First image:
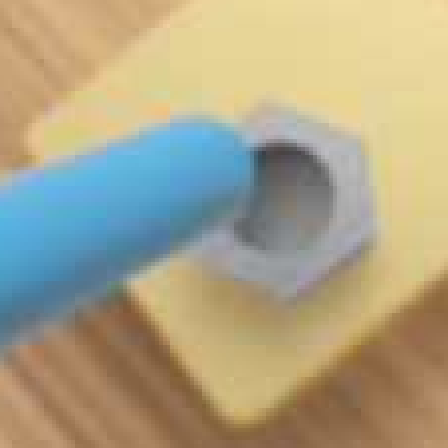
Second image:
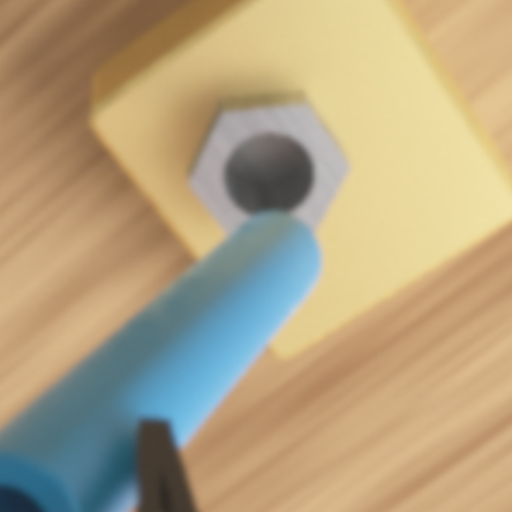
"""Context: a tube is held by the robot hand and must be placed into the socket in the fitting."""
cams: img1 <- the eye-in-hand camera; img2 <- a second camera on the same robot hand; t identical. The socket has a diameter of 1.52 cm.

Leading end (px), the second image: (274, 259)
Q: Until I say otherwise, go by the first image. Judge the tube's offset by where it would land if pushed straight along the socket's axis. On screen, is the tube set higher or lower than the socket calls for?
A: lower
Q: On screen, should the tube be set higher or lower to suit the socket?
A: higher
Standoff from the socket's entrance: 38.7 mm
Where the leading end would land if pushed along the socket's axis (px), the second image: (260, 154)
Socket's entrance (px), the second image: (269, 176)
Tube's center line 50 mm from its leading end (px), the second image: (179, 355)
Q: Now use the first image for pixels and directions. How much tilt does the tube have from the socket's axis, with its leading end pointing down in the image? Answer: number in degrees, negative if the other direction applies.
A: -17
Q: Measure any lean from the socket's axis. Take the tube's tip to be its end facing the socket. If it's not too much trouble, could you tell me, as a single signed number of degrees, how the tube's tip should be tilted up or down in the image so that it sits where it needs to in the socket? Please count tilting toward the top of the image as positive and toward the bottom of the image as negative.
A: -17°
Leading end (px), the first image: (196, 173)
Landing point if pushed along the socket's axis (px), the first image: (249, 211)
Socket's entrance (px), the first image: (277, 198)
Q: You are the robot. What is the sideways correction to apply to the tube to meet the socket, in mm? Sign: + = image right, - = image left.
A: +3.7 mm
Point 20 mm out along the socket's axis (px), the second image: (276, 227)
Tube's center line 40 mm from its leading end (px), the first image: (30, 247)
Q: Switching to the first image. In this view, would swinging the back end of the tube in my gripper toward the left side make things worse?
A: Yes
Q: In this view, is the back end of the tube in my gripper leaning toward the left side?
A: Yes
